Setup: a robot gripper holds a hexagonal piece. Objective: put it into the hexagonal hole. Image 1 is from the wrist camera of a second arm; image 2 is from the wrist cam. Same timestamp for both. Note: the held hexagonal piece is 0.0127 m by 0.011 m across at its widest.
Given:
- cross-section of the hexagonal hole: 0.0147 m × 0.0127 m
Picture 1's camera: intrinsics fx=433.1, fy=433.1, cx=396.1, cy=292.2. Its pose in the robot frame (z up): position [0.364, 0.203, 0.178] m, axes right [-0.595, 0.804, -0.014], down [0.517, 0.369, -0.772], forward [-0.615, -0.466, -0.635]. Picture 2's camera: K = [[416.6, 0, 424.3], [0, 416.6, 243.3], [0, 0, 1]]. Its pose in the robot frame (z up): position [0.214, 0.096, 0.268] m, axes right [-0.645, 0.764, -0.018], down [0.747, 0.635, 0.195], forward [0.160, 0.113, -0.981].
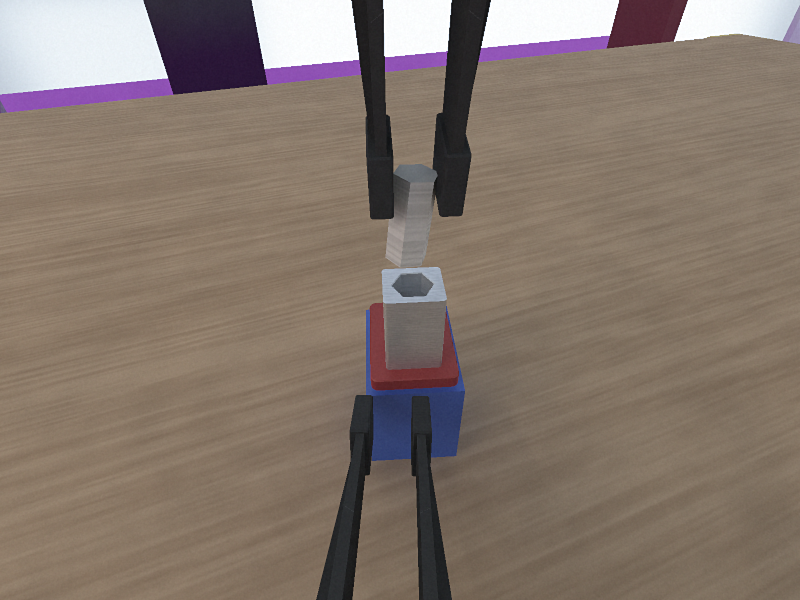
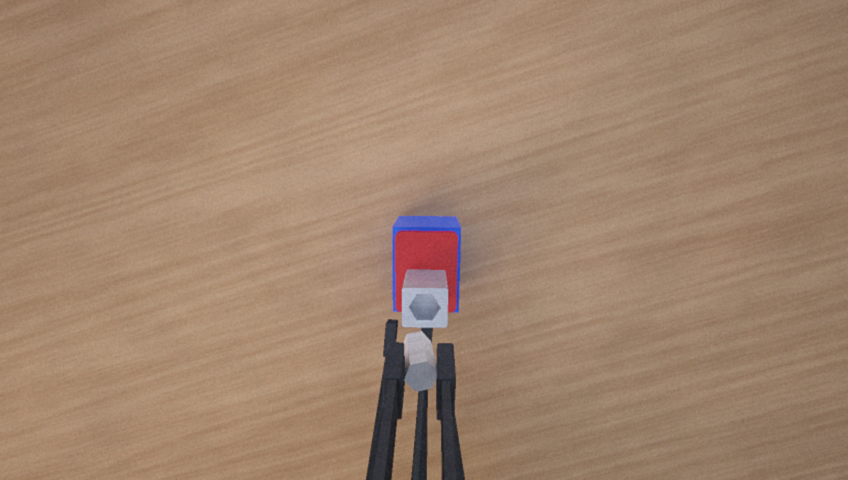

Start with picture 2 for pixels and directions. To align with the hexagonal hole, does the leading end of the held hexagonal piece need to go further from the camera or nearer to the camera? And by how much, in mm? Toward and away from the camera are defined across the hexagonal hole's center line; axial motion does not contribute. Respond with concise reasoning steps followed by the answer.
Picture 2: leading end at [416, 344], hexagonal hole at [424, 307]
Picture 1: leading end at [405, 256], hexagonal hole at [412, 284]
Let g be the gap along the axis, d the offset away from picture 2's camera, and s the offset to the right in picture 2
s ≈ -2.6 mm
In picture 2 it looks 15.5 mm out along the axis: 0.34 g + 0.94 d + 0.02 s = 15.5
In picture 1 it looks 8.5 mm out along the axis: 0.78 g - 0.62 d + 0.02 s = 8.5
Solving: g = 18.7 mm, d = 9.8 mm
Final answer: Nearer, 9.8 mm
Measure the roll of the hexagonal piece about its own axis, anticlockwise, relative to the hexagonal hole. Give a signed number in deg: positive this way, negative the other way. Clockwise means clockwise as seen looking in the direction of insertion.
11
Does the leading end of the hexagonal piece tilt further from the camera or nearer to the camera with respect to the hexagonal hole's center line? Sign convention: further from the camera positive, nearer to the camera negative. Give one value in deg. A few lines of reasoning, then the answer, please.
If it were straight, the hexagonal piece would be seen about 25° from end-on
It's seen about 26° from end-on
Its tail end leans 26 - 25 = 1° further from the camera, so its leading end points nearer to the camera
Final answer: -1
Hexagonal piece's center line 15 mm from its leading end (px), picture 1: [411, 212]
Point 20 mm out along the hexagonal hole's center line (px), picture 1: [413, 234]
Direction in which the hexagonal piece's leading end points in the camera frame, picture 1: [-0.09, 0.77, 0.63]
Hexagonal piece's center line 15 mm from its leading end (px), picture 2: [419, 361]
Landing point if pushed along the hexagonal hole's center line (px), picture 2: [417, 327]
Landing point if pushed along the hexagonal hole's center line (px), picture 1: [405, 302]
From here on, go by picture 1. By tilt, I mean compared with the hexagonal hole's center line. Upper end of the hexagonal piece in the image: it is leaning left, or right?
right
